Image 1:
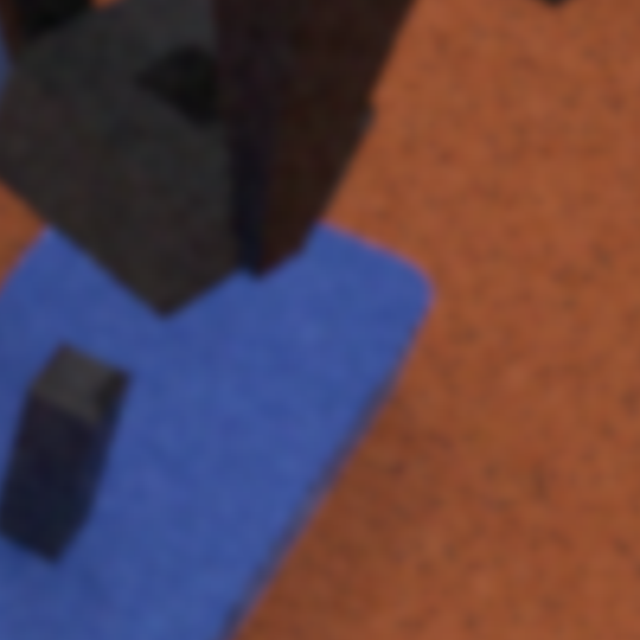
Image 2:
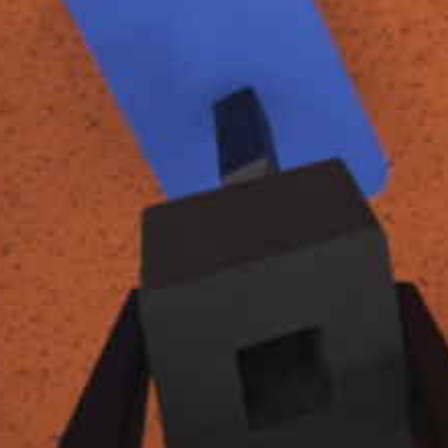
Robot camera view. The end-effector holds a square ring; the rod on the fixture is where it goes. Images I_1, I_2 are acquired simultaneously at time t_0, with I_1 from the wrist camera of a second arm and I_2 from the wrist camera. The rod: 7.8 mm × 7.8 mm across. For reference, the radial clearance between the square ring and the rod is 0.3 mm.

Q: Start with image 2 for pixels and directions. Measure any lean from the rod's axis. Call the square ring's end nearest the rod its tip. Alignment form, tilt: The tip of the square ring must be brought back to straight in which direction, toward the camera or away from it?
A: The tip must be brought back 3° toward the camera.

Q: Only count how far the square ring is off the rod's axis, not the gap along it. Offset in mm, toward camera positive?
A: 4.7 mm

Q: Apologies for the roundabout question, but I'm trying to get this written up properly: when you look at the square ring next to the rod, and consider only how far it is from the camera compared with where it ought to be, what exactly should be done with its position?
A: Move it farther from the camera

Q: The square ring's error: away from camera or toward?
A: Toward the camera.

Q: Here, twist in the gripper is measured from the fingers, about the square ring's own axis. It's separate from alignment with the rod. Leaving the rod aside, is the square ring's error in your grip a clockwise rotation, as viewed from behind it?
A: No

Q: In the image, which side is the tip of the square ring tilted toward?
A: Left

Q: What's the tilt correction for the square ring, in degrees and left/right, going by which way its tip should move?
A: 4° right

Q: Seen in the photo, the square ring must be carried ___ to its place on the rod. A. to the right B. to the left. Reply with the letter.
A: A

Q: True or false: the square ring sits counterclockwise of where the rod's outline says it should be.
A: False.
